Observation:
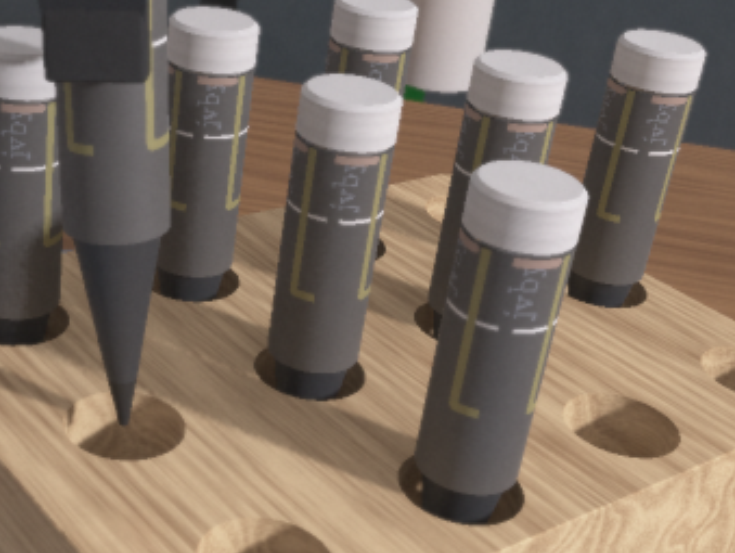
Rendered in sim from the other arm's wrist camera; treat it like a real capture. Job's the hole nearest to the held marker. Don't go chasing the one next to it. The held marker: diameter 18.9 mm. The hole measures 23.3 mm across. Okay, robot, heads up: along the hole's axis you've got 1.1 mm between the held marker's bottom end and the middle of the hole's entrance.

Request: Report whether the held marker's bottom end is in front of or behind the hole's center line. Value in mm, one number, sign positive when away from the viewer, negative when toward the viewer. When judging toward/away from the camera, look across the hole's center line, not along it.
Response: -1.2

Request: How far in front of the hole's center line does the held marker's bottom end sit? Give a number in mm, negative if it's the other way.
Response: 1.2

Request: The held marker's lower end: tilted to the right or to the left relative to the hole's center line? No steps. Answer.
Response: Right

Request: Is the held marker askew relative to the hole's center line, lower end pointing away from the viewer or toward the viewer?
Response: Toward
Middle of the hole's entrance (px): [124, 424]
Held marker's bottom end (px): [123, 423]
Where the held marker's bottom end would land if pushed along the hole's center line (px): [123, 428]
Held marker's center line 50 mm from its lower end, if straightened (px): [142, 178]
